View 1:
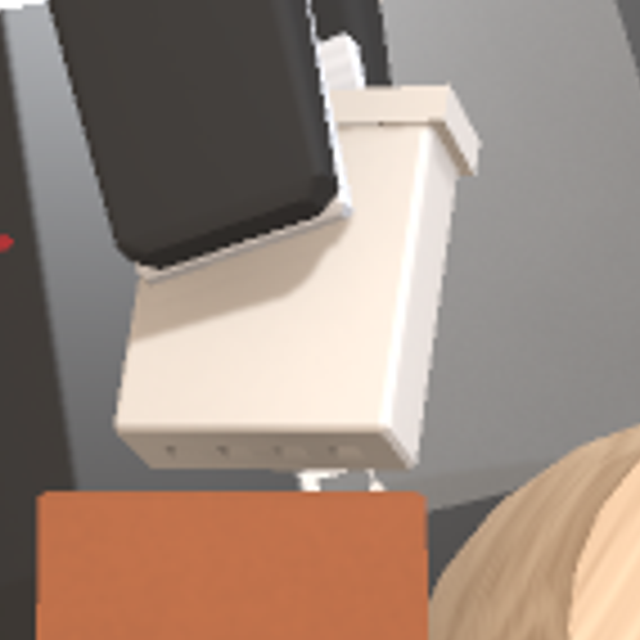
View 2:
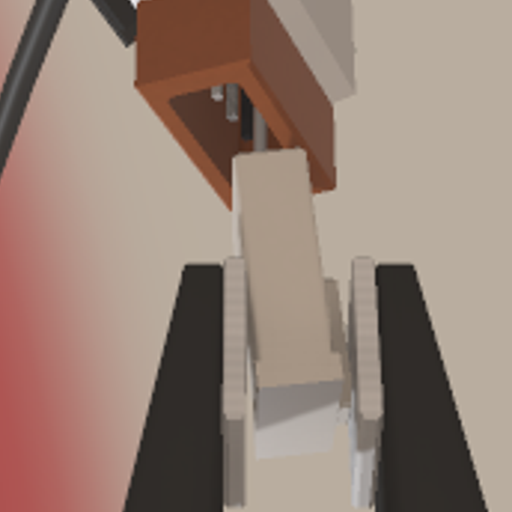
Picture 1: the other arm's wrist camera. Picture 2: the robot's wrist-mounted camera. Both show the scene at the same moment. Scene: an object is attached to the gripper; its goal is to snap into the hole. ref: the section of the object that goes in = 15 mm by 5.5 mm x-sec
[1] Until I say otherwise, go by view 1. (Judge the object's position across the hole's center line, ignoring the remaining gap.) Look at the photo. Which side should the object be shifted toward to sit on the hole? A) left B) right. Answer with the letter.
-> A
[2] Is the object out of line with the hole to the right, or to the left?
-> right
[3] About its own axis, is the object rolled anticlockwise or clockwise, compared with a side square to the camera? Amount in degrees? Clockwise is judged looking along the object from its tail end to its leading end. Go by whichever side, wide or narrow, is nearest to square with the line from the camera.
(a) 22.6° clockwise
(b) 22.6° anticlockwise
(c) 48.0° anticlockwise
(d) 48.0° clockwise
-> a
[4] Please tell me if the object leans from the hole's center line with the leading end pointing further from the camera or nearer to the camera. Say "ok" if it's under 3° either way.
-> nearer
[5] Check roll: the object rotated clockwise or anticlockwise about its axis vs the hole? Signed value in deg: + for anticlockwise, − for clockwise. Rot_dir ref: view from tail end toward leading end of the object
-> -21.9
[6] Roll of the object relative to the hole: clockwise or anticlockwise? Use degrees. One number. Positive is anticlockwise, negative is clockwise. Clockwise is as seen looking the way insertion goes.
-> -21.9
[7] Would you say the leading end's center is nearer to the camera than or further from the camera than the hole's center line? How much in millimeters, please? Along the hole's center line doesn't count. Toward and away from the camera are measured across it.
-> 1.6 mm further
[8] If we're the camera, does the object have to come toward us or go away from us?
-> toward us
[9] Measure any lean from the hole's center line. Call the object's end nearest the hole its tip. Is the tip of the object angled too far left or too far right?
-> Too far left
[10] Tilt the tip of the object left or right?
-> Right
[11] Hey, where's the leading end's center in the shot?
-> (263, 451)
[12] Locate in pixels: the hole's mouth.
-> (229, 516)
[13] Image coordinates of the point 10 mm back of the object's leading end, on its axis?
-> (290, 273)
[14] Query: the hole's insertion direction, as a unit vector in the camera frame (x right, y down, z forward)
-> [0.00, 0.98, -0.19]
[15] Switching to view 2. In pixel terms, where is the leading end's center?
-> (266, 193)
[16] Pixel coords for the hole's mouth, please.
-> (239, 143)
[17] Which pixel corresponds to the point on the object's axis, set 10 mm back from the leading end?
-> (282, 311)
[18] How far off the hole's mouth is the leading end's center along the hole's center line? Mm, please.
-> 3.9 mm
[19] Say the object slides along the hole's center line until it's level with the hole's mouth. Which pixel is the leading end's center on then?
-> (266, 151)
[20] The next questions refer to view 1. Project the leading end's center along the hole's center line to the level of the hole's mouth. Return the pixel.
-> (263, 524)
